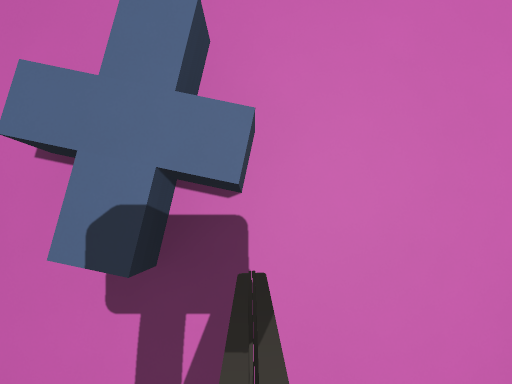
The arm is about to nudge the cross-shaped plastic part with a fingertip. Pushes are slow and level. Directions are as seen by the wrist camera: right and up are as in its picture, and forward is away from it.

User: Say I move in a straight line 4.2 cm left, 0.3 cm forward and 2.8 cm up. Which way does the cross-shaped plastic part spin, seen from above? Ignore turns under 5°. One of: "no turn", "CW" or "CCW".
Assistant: CW

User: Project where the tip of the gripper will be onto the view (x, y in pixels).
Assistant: (115, 189)

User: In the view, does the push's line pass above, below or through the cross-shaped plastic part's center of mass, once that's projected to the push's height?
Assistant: Below it

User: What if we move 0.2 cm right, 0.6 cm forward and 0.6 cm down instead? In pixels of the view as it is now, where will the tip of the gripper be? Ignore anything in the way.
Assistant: (259, 294)

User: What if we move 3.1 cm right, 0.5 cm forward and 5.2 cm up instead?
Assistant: (352, 110)

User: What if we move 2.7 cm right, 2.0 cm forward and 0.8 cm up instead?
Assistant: (327, 243)
